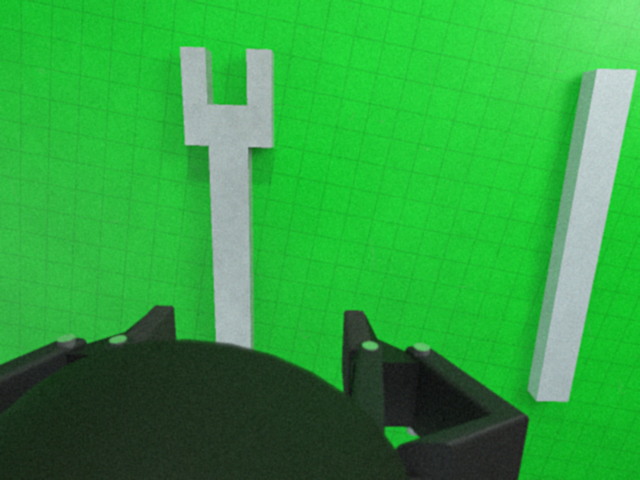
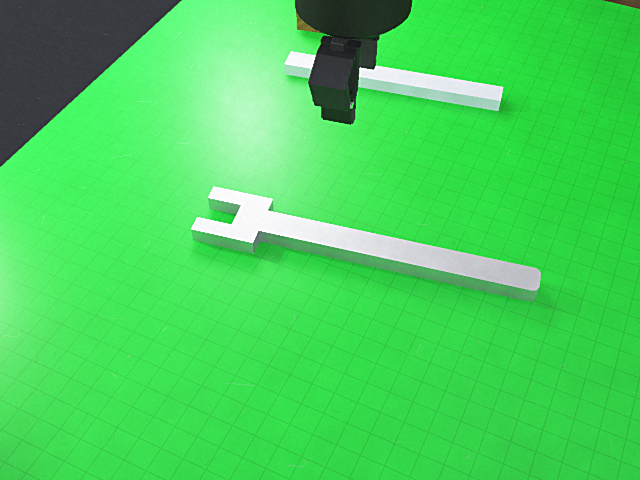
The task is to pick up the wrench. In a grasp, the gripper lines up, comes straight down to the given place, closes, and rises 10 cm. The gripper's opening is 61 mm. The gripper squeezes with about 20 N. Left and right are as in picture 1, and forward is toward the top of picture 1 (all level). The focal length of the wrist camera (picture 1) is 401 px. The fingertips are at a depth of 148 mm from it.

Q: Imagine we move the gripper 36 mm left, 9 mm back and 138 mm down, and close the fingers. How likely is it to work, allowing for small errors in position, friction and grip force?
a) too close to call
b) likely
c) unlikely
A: b
